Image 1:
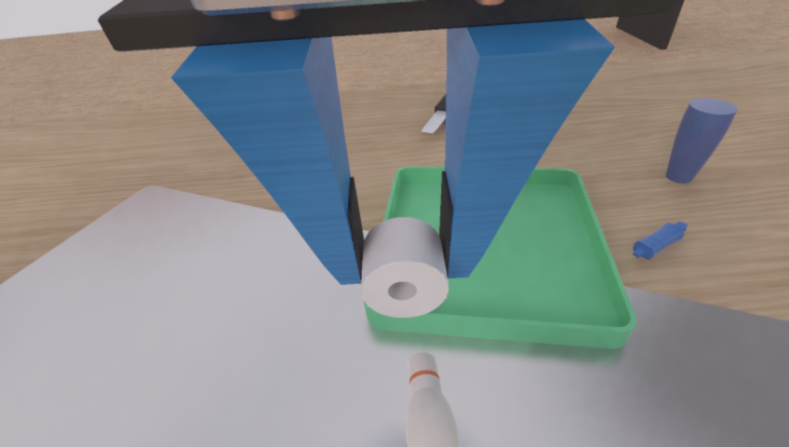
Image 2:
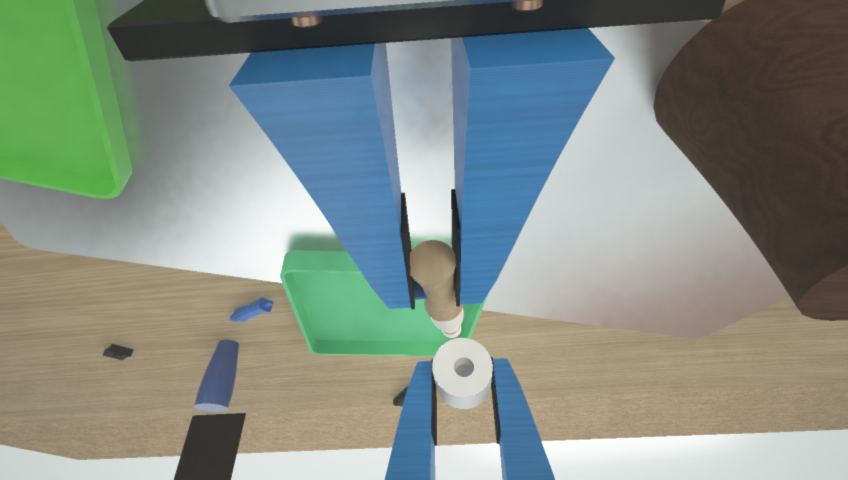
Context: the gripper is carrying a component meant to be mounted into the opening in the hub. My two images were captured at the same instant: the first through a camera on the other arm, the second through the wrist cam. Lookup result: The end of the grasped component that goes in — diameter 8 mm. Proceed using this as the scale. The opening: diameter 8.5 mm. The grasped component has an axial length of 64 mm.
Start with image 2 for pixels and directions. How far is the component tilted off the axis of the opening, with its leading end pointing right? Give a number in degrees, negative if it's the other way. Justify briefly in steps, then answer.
Leading end at (451, 328)
50 mm back along its center line: (437, 281)
If it were straight, that would be at (444, 259)
The difference has a component of 8.2 px left
At about 3.26 px/mm, that's 8.2 / 3.26 = 2.5 mm
Its tail end leans asin(2.5 / 50) = 3° that way, so its leading end points right
=> 3

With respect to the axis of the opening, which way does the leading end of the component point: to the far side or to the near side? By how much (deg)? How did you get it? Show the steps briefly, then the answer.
Leading end at (451, 328)
50 mm back along its center line: (437, 281)
If it were straight, that would be at (444, 259)
The difference has a component of 20.0 px to the near side
At about 2.75 px/mm, that's 20.0 / 2.75 = 7.3 mm
Its tail end leans asin(7.3 / 50) = 8° that way, so its leading end points to the far side
=> 8° to the far side

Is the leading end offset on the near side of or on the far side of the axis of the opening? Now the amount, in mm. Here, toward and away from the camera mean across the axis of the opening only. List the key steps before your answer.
Image 2: leading end at (451, 328), opening at (464, 367)
Image 1: leading end at (421, 361), opening at (402, 291)
Let g be the gap along the axis, d the offset away from image 2's camera, and s the offset to the right in image 2
s ≈ -3.8 mm
In image 2 it looks 15.2 mm out along the axis: 0.34 g + 0.94 d + 0.03 s = 15.2
In image 1 it looks 19.3 mm out along the axis: 0.78 g + 0.63 d + 0.03 s = 19.3
Solving: g = 16.6 mm, d = 10.3 mm
=> 10.3 mm to the far side

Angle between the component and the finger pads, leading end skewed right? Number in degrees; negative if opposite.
6

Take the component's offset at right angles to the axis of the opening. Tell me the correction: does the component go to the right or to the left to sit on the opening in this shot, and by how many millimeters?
To the right, 3.8 millimeters

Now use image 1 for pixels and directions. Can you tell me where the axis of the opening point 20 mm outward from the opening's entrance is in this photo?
(405, 354)

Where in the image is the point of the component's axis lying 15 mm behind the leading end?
(429, 413)

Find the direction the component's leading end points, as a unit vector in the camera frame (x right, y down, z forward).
[-0.06, -0.53, 0.84]

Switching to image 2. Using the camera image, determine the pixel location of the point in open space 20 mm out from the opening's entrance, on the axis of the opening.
(462, 348)

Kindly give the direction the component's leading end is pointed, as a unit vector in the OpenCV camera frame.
[0.14, 0.47, 0.87]

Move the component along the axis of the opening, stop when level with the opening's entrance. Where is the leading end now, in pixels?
(453, 344)

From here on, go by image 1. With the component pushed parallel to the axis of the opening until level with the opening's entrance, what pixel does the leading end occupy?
(417, 311)
